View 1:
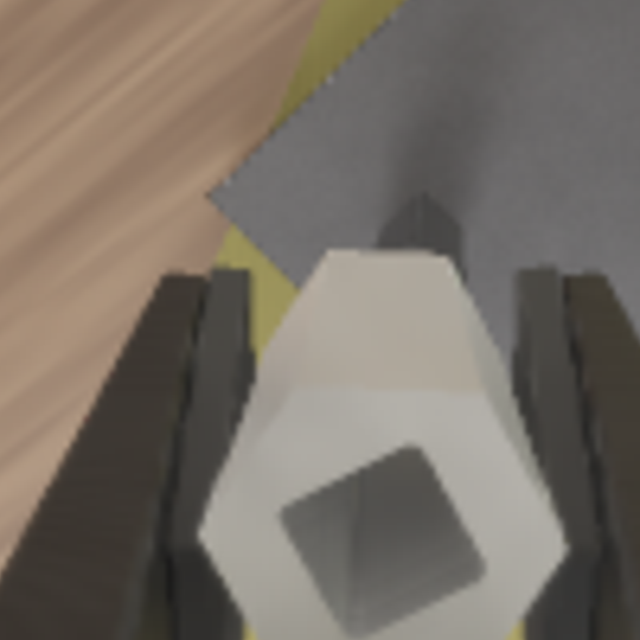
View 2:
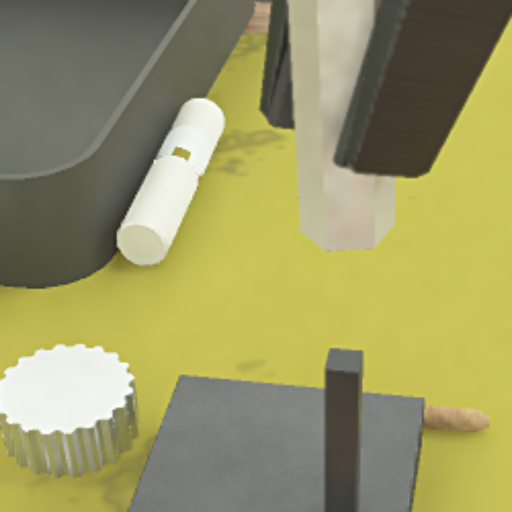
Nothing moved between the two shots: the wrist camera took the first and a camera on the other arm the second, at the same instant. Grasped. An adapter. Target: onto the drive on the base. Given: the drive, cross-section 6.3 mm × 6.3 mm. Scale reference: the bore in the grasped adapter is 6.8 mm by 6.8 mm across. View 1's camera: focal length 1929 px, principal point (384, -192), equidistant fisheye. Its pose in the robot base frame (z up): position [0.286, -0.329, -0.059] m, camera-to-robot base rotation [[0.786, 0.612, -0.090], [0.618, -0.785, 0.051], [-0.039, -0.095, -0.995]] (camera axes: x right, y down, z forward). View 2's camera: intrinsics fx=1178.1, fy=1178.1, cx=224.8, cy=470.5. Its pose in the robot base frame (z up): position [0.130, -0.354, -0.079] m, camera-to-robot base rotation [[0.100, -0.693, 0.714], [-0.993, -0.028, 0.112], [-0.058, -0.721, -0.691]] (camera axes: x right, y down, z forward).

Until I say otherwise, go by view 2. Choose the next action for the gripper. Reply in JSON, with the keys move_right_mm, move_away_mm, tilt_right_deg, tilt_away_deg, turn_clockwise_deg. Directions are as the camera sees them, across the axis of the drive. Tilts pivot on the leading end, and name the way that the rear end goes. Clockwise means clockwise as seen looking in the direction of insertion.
{"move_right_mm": -0.2, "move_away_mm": 1.4, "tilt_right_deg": 2, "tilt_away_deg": -1, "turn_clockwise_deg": -18}
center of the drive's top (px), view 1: (412, 295)
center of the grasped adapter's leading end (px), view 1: (383, 351)
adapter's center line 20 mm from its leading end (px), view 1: (383, 413)
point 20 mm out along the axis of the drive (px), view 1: (405, 339)
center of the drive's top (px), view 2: (344, 360)
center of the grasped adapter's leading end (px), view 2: (347, 229)
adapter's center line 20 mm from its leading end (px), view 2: (344, 114)
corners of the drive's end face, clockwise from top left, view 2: (329, 347), (364, 350), (359, 372), (324, 369)
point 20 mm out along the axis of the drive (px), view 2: (345, 267)
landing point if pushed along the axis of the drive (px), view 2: (345, 364)
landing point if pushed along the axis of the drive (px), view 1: (397, 286)
